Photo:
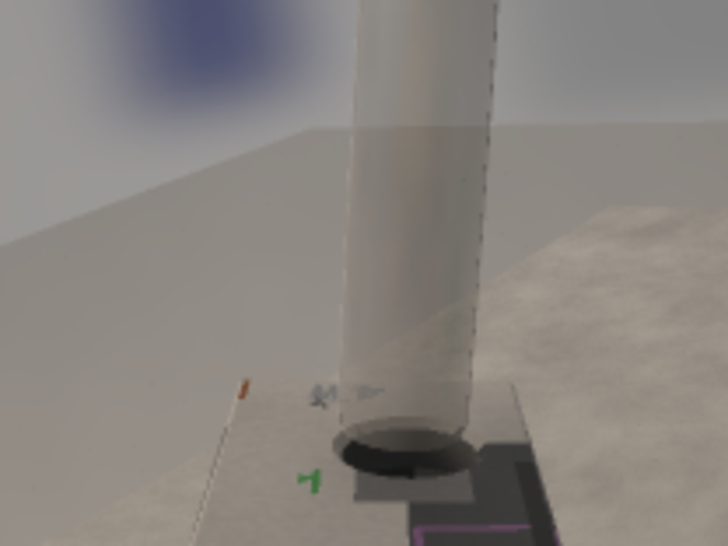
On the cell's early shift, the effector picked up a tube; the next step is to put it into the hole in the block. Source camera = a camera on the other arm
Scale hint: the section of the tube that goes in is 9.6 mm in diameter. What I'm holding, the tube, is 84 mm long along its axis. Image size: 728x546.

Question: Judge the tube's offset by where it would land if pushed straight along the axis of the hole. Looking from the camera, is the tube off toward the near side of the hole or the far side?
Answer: Near side

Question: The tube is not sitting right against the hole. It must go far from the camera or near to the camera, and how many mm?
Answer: Far from the camera, by 1.8 mm.

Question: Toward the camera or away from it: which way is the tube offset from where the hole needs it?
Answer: Toward

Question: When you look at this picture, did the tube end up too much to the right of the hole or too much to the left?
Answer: left

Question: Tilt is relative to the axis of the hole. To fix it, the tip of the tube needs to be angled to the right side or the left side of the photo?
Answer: It needs to be angled to the right side.
